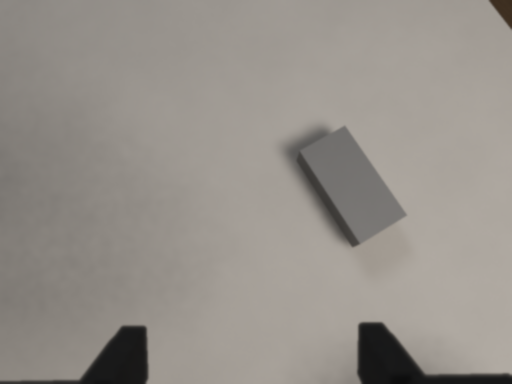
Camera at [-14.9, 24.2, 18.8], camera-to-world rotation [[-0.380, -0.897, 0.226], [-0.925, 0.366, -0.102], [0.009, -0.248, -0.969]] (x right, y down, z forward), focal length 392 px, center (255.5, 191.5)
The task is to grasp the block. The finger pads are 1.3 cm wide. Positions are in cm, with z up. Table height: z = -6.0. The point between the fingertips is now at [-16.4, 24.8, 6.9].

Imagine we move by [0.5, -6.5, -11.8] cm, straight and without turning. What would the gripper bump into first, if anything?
Nothing

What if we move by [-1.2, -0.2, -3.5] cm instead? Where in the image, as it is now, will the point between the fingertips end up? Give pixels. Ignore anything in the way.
[270, 365]

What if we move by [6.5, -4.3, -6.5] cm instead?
[284, 164]
